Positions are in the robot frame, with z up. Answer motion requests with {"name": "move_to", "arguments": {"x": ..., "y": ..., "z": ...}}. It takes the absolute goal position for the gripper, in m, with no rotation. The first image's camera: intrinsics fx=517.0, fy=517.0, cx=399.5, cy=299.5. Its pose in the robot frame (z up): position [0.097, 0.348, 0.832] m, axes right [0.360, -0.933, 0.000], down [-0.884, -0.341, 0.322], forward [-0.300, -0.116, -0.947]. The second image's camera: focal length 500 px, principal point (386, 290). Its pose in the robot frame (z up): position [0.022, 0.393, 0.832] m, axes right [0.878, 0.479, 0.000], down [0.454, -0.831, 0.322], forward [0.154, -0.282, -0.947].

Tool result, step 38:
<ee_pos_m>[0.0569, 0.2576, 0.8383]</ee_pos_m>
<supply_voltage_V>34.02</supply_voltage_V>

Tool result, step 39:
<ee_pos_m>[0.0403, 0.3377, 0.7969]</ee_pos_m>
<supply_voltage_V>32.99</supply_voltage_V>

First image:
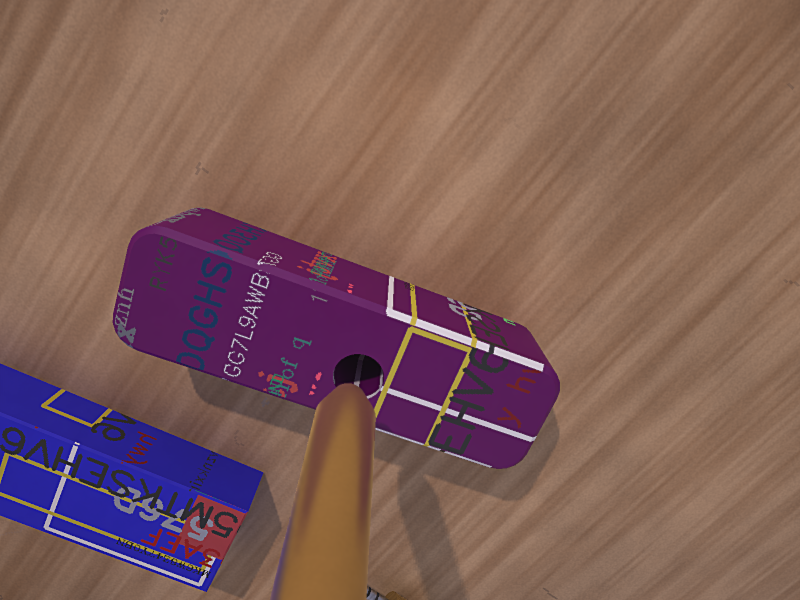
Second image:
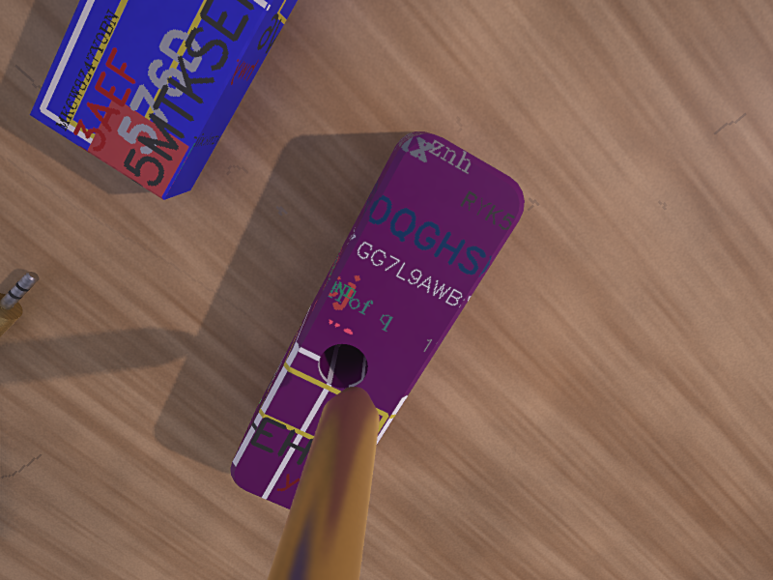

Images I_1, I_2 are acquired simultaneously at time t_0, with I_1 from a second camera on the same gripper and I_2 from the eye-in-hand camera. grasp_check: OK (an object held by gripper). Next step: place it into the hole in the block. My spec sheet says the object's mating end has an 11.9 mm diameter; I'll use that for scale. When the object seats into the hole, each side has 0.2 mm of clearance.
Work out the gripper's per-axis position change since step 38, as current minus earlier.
[-0.0166, 0.0801, -0.0414]
